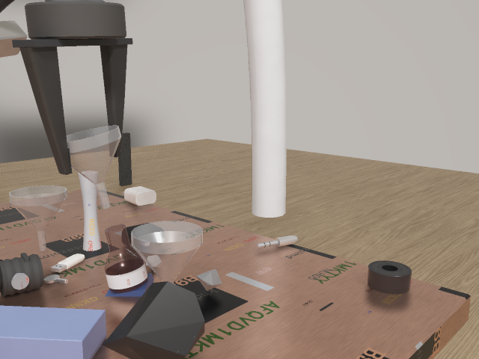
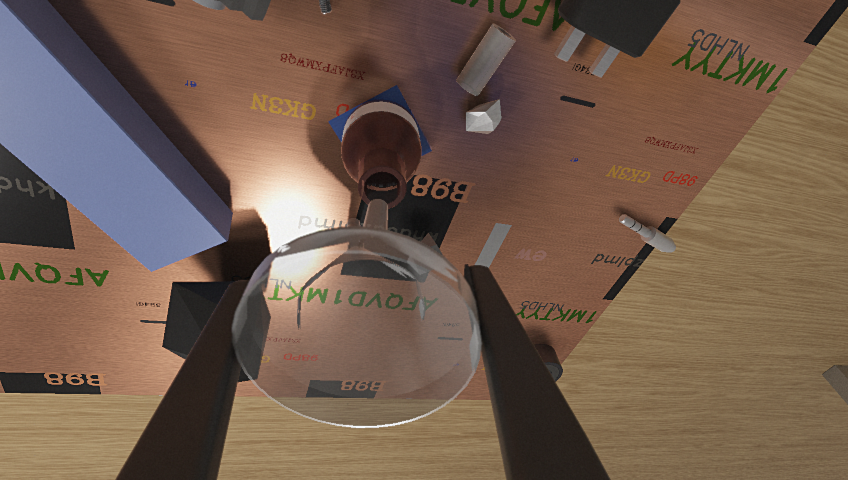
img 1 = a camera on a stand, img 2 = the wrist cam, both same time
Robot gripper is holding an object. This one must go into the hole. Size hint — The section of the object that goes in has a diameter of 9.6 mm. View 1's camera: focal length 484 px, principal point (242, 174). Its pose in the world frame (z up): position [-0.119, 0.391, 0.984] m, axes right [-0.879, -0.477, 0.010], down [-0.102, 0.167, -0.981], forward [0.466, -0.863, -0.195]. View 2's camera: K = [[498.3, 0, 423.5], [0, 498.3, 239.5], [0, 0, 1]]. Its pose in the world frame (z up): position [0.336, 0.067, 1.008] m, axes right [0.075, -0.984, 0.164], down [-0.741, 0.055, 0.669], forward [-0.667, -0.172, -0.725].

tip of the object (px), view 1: (106, 207)
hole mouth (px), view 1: (115, 227)
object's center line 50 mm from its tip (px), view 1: (92, 158)
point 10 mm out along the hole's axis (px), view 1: (112, 218)
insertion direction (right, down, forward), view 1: [0.18, 0.96, 0.20]
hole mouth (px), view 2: (382, 188)
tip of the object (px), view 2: (378, 207)
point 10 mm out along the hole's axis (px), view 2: (382, 199)
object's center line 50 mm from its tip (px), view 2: (366, 291)
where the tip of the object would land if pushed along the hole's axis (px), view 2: (378, 182)
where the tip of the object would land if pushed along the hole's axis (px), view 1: (111, 228)
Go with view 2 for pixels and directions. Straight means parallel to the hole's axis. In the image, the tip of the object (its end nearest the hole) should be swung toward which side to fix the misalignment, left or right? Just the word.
left
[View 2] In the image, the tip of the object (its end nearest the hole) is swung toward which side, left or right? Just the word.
right
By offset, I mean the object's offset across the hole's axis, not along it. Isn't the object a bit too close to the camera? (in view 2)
Yes
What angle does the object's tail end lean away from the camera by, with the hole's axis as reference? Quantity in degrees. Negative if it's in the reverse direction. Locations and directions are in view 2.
1
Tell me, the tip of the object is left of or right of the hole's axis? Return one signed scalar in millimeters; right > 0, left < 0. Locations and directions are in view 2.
-1.8
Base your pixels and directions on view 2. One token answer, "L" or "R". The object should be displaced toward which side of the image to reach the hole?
R
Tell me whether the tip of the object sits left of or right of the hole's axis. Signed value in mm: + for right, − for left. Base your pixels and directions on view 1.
-3.2
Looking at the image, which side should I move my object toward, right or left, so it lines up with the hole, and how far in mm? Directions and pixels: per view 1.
Right, 3.2 mm
